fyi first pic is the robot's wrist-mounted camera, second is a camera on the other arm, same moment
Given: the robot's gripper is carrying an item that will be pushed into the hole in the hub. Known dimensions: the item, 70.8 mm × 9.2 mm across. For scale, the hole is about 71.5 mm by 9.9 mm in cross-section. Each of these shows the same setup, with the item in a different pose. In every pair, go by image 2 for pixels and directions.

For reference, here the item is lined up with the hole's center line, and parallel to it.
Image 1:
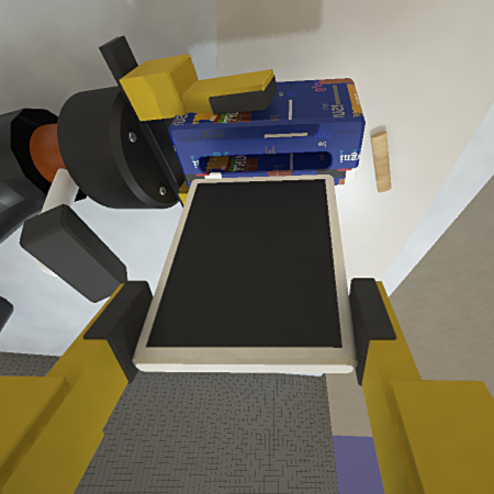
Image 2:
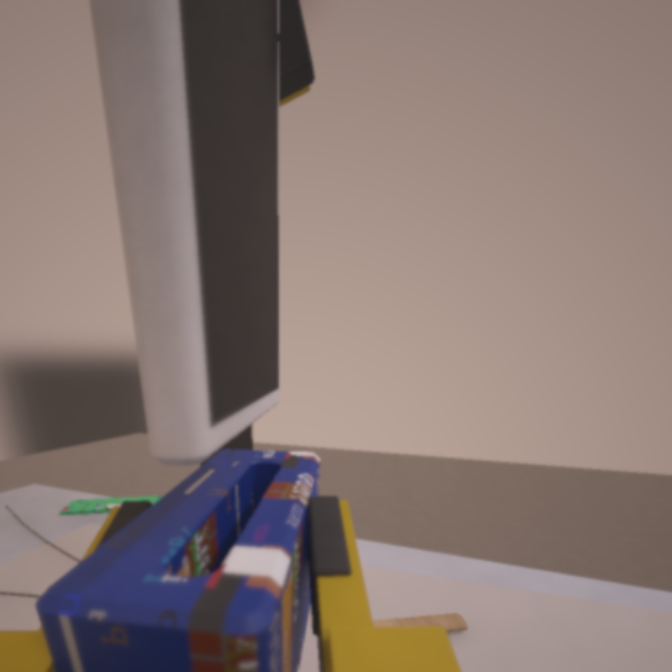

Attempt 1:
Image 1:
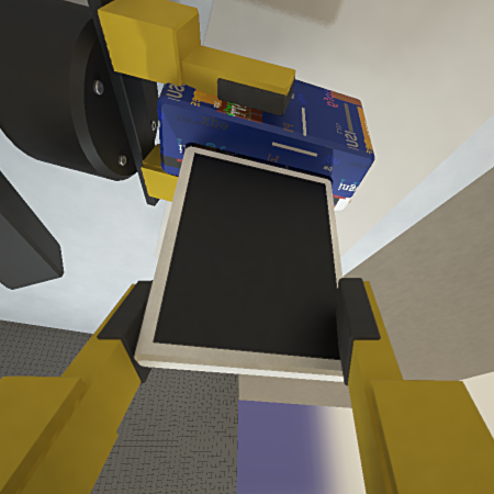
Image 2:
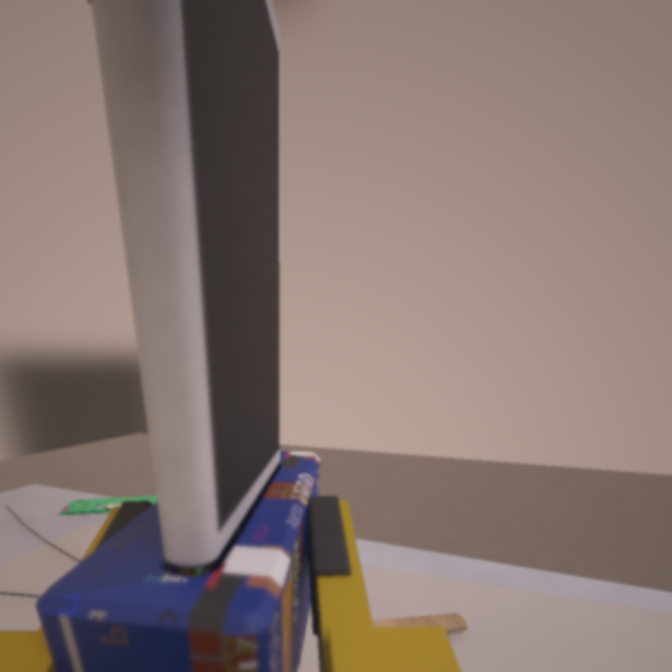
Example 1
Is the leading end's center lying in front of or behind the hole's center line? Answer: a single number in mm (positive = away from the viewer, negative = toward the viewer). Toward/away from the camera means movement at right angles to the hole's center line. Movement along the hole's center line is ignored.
0
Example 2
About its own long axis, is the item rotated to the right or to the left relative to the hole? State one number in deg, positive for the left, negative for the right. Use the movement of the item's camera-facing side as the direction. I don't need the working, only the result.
0
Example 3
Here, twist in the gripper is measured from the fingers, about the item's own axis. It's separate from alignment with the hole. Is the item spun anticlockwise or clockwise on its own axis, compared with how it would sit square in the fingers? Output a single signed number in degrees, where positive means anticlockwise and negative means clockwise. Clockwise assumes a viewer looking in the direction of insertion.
-19
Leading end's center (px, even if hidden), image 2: (239, 497)
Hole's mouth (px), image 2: (240, 498)
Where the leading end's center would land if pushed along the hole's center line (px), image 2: (240, 498)

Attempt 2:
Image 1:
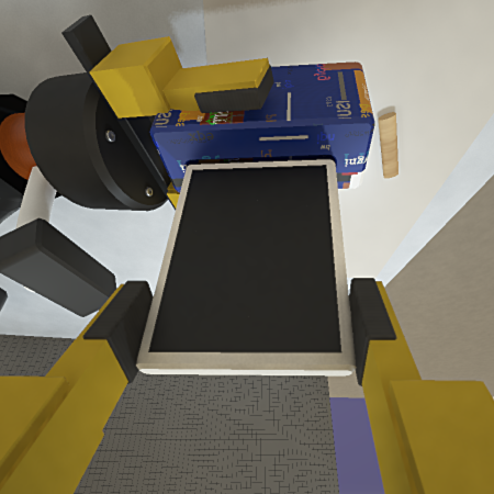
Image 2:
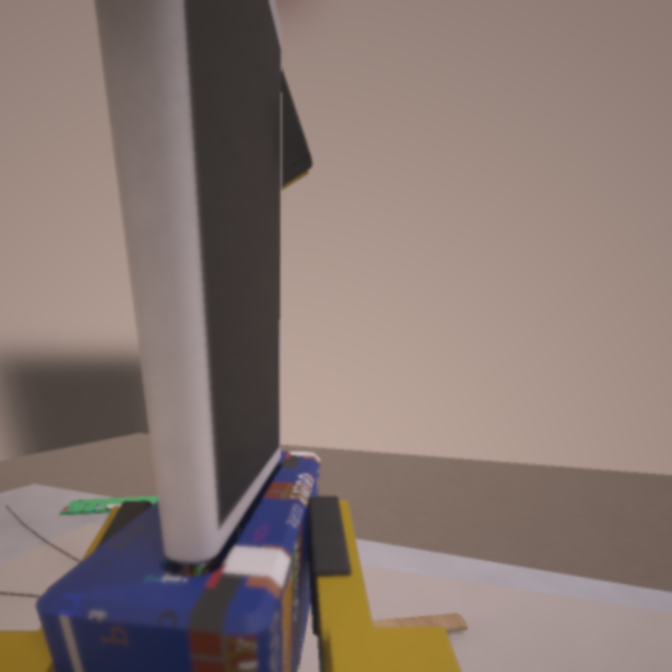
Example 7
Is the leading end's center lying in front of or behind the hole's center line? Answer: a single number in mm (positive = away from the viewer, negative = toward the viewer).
0
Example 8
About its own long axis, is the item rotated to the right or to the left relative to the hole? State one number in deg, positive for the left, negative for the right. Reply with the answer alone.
0
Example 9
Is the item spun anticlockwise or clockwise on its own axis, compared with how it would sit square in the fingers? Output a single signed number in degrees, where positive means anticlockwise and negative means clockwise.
0
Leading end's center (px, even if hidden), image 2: (240, 495)
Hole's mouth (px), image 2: (240, 498)
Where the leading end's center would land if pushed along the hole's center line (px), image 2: (240, 498)

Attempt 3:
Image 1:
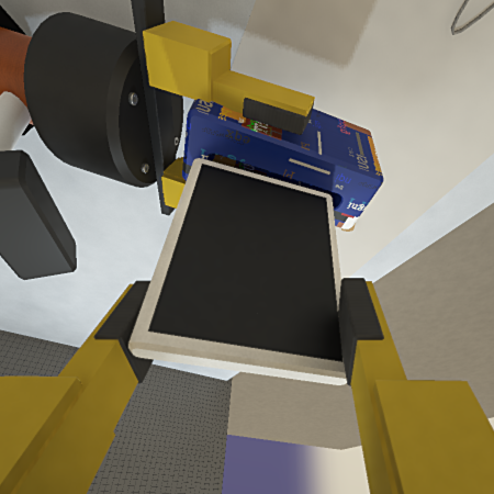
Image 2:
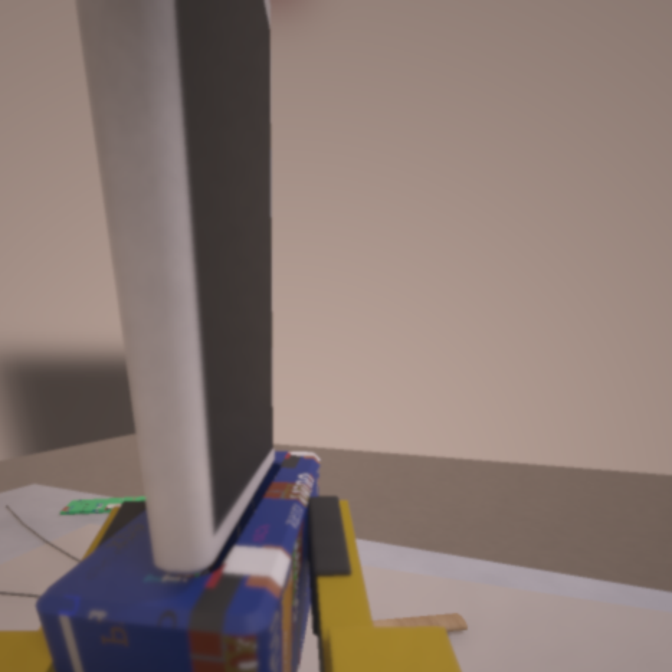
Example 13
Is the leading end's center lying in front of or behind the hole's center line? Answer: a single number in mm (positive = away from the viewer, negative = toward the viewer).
-6
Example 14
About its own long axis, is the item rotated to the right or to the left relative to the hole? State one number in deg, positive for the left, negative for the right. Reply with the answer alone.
-2
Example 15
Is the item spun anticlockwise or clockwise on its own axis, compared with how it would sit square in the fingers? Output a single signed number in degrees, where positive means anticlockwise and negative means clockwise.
-20
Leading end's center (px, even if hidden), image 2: (233, 498)
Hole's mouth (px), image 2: (240, 498)
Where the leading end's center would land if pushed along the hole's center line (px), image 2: (234, 507)

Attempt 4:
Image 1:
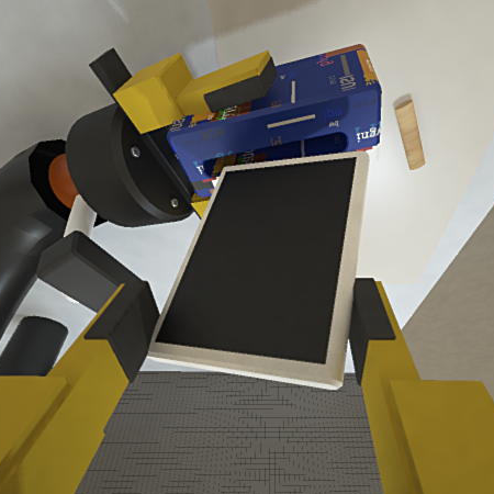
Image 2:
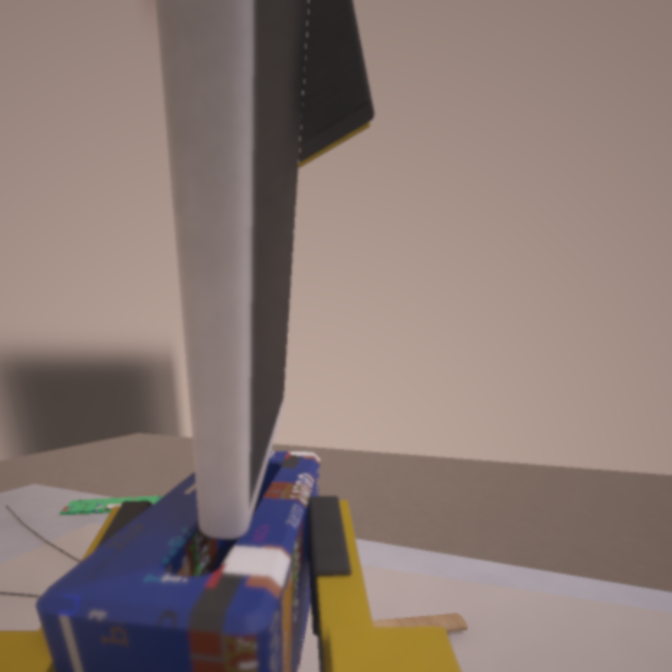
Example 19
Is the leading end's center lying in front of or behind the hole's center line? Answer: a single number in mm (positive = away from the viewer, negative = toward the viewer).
9
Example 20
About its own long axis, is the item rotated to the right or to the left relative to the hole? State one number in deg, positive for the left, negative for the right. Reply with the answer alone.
-3
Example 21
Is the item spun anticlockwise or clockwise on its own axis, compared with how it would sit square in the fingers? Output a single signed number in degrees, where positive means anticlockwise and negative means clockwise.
14
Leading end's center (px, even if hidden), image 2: (252, 455)
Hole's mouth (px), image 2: (240, 498)
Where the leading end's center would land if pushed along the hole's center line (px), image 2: (253, 487)

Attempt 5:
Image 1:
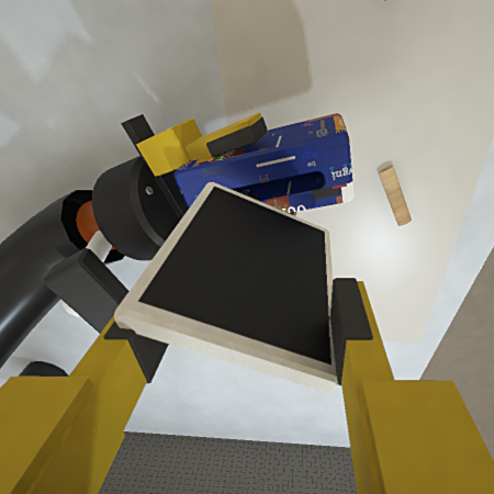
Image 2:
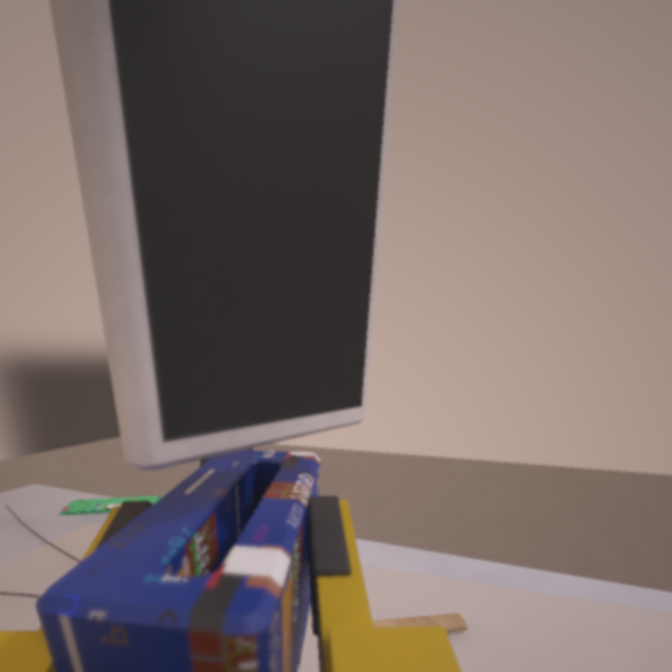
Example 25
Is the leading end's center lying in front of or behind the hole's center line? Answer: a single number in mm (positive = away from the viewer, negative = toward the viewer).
3
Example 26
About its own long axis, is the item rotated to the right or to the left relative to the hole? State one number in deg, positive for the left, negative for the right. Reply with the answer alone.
35
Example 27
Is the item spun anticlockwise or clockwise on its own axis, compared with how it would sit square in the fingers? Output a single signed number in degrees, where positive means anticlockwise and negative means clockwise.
-24
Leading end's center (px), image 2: (270, 439)
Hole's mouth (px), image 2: (240, 498)
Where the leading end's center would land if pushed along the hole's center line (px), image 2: (271, 493)
